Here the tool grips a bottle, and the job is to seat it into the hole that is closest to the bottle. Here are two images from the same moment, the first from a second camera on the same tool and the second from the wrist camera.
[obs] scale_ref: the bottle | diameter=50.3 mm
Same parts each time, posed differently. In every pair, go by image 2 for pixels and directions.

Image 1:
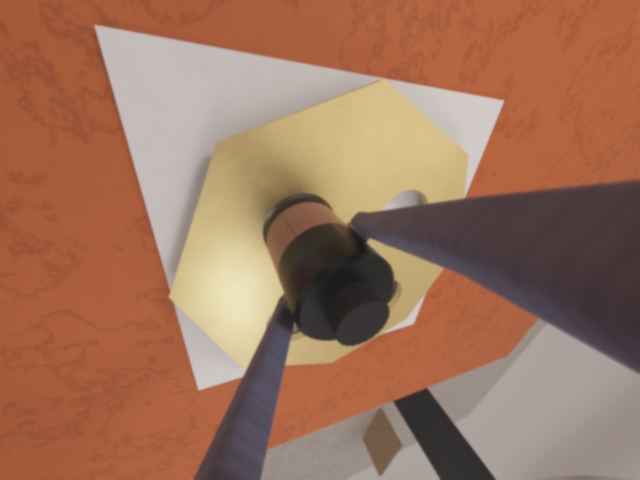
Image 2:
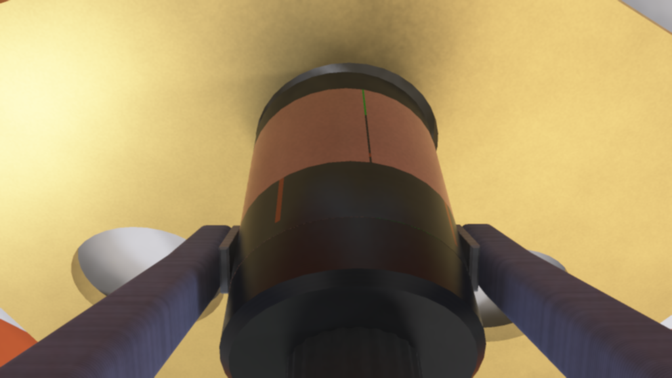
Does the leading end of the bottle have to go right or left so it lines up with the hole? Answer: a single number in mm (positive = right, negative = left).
1.1
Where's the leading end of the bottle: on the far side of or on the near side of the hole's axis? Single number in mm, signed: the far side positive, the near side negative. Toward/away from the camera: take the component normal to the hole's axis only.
-0.1
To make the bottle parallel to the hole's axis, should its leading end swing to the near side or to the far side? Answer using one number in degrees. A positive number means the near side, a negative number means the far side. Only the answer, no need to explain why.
0
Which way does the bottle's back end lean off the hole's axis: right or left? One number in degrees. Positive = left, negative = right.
0
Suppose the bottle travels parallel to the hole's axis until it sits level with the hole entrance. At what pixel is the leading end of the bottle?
[343, 146]

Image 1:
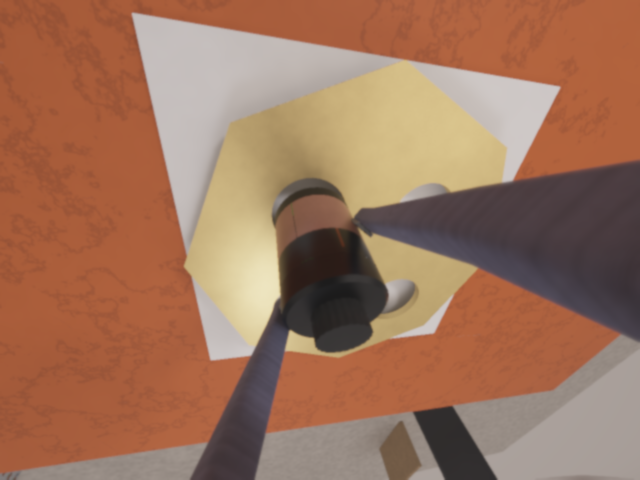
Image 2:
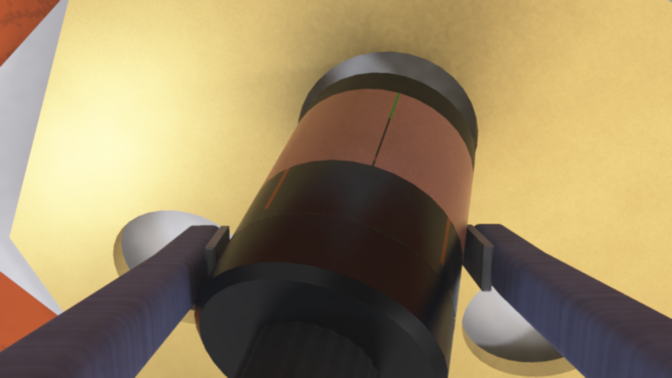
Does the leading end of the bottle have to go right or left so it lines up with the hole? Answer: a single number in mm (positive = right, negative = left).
-0.2
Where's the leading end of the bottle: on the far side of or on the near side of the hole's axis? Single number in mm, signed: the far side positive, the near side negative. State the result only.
0.7
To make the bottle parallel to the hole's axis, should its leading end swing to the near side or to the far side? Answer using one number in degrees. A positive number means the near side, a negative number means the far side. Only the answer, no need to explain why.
-8
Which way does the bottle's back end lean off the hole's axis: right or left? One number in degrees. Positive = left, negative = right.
8
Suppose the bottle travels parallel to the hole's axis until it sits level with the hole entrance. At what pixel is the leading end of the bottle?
[386, 141]

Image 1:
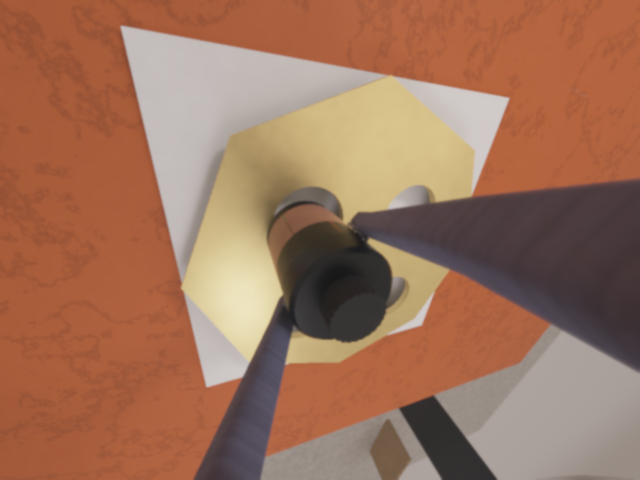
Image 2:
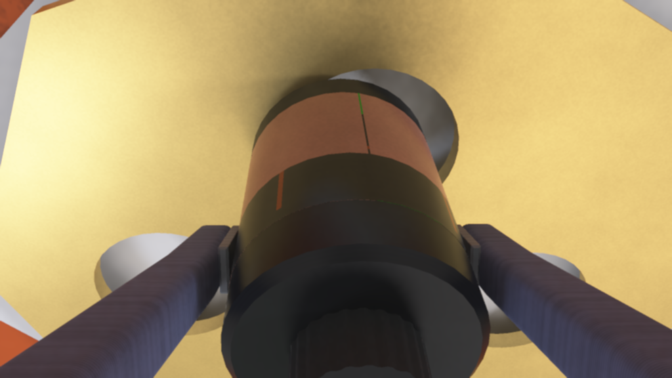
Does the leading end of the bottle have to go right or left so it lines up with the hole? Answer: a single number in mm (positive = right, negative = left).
9.2
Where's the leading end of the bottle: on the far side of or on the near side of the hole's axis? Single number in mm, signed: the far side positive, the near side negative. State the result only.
-1.0
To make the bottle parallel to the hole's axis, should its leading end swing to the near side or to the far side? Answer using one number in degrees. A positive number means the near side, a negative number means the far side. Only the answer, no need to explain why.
3
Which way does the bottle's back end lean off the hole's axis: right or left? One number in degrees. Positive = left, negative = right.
-1
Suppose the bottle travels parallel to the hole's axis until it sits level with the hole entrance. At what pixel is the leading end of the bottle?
[339, 151]

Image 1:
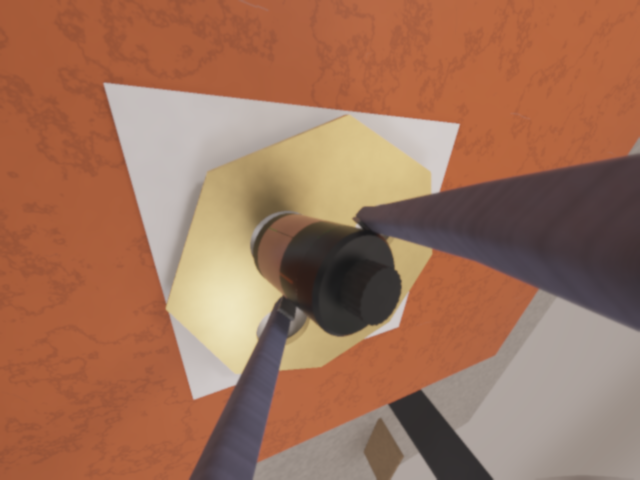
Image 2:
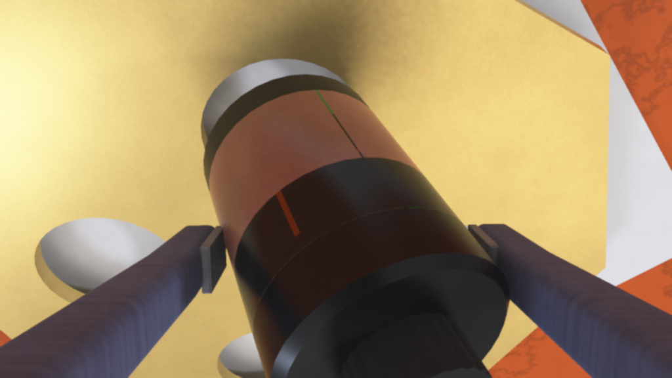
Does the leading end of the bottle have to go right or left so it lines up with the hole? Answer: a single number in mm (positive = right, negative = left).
-1.8
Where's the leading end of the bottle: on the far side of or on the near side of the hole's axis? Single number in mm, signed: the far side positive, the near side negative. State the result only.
-6.9
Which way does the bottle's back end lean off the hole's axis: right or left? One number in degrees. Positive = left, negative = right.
-16
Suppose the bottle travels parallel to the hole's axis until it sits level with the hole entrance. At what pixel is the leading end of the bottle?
[290, 116]

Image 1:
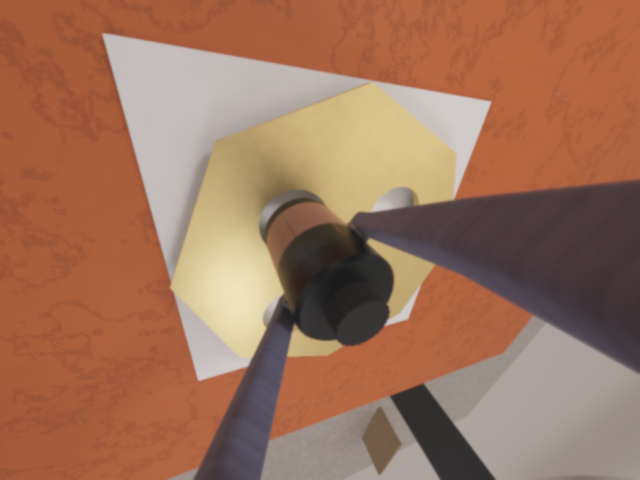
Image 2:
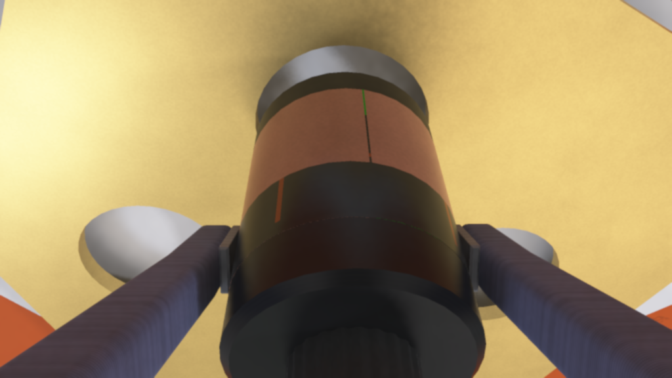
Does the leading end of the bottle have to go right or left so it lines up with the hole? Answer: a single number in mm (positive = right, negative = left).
0.0
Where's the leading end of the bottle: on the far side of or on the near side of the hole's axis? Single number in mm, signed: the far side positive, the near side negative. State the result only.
0.0
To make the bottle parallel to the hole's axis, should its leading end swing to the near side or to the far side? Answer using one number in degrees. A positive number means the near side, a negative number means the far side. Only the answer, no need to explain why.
0
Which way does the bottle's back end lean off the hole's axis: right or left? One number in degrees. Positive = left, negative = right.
0
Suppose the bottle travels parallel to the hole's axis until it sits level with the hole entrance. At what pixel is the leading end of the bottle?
[342, 126]

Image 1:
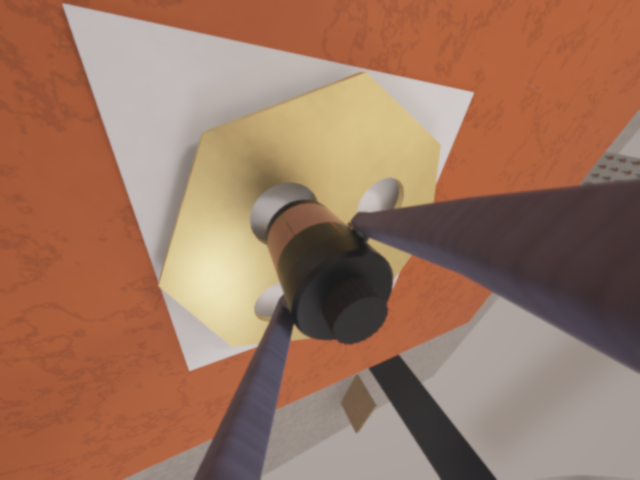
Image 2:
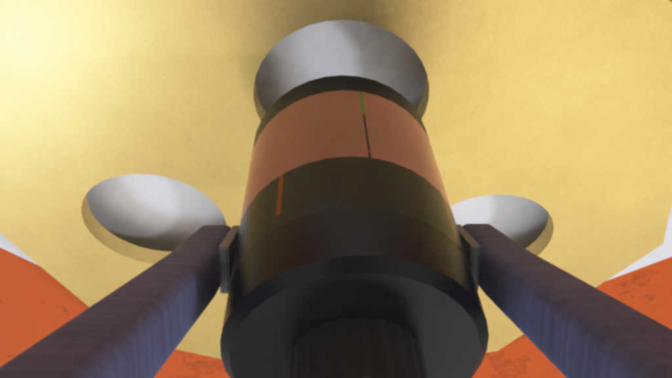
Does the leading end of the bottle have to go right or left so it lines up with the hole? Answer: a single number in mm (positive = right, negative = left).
0.6
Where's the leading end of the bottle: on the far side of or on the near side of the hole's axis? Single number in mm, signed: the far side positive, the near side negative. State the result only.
6.9
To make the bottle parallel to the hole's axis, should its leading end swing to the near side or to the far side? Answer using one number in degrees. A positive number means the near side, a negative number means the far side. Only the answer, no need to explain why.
10
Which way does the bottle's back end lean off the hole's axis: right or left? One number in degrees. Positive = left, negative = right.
-1
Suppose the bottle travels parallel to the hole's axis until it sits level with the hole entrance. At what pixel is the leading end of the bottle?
[339, 117]
